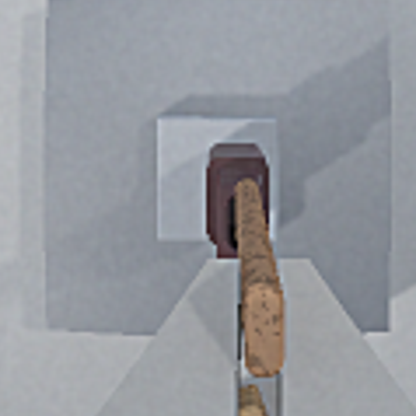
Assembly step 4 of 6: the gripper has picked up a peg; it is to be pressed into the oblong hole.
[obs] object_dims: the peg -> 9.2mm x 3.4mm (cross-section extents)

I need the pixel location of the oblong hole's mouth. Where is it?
(240, 223)

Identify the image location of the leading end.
(247, 207)

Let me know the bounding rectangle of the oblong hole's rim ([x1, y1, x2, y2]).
[228, 195, 252, 250]

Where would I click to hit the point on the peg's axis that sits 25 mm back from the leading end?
(252, 244)

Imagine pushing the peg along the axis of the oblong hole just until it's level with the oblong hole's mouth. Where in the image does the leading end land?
(245, 199)

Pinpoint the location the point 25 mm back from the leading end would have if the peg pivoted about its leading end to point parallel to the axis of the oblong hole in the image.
(253, 244)

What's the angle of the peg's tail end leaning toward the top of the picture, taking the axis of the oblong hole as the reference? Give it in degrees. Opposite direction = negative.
0

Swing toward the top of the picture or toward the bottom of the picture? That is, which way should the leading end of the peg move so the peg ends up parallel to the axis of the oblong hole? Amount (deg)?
0 deg

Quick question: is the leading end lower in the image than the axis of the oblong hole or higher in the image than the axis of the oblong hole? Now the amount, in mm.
Higher, 4.0 mm

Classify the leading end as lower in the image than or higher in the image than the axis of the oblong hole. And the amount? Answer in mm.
Higher, 4.0 mm
